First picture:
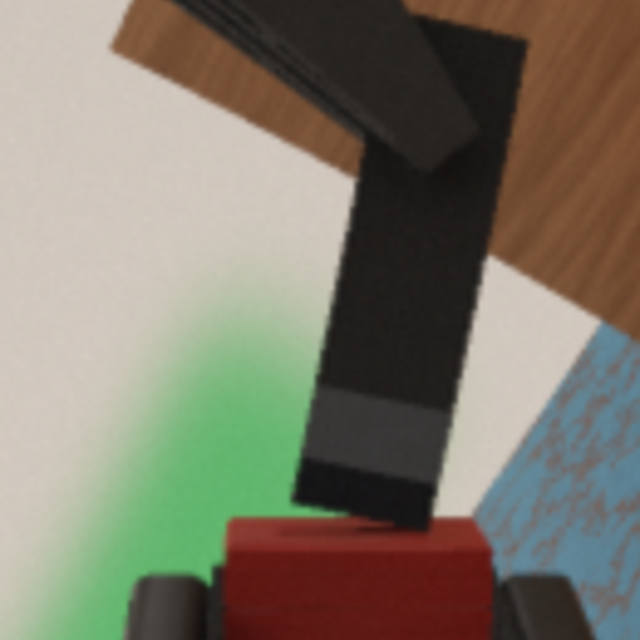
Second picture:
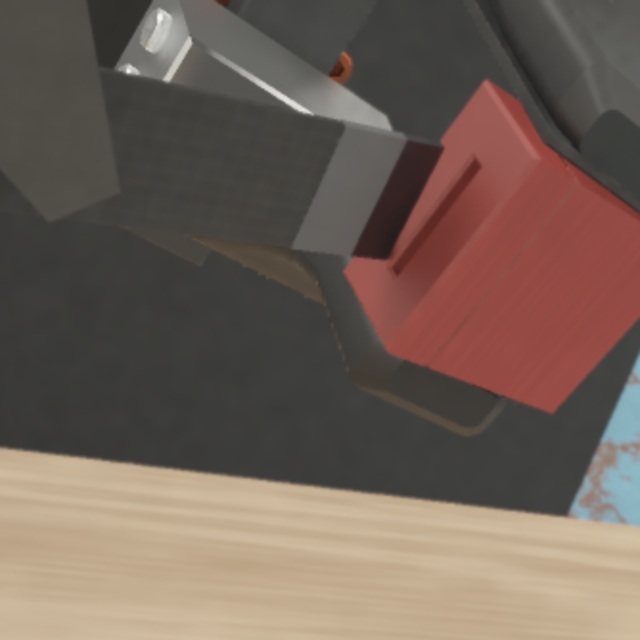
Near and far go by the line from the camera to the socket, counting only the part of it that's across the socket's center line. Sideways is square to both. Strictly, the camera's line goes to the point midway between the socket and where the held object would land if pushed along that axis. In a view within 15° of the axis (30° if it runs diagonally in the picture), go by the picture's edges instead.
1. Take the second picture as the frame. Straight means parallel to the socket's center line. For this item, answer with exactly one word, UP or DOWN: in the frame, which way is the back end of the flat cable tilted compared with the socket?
DOWN
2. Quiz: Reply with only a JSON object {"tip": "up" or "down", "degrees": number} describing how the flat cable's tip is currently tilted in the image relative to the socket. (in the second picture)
{"tip": "up", "degrees": 13.3}
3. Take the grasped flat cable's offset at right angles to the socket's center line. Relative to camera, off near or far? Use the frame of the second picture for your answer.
Far
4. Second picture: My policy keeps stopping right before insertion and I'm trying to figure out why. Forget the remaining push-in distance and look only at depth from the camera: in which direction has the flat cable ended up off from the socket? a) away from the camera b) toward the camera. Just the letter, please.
a
